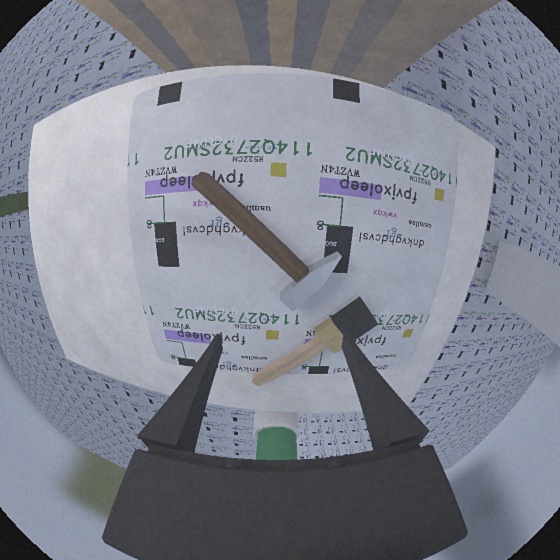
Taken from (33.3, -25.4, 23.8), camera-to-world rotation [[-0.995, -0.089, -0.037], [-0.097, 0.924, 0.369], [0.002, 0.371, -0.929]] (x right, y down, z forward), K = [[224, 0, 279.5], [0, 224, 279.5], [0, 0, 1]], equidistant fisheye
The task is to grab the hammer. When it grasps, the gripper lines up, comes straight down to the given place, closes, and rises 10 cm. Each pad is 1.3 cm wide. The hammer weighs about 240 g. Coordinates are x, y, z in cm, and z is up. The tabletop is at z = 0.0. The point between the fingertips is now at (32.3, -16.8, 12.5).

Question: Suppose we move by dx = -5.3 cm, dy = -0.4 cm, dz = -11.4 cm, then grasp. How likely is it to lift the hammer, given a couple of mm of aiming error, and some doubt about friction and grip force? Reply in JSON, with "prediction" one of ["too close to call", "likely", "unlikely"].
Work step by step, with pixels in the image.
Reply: Open fingertips: (294, 277) and (362, 276)
Their height above the table: 1.0 cm
Way in: a finger hits the hammer at (294, 287).
Answer: {"prediction": "unlikely"}

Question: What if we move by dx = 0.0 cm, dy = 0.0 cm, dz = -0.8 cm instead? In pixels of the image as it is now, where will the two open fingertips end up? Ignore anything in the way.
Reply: (224, 334) and (339, 332)

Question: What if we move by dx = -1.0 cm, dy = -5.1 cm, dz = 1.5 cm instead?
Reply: (232, 277) and (388, 274)

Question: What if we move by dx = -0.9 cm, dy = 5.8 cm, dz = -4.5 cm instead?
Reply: (243, 361) and (326, 359)

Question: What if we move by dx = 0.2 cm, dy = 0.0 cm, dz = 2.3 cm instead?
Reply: (208, 364) and (347, 363)

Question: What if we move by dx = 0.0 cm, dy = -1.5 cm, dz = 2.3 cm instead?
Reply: (211, 345) and (359, 342)

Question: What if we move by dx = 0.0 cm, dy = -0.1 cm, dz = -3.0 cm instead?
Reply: (230, 315) and (333, 314)

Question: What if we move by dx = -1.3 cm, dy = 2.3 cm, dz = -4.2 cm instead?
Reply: (248, 334) and (339, 332)

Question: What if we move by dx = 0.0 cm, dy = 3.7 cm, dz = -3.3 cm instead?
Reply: (231, 351) and (323, 350)
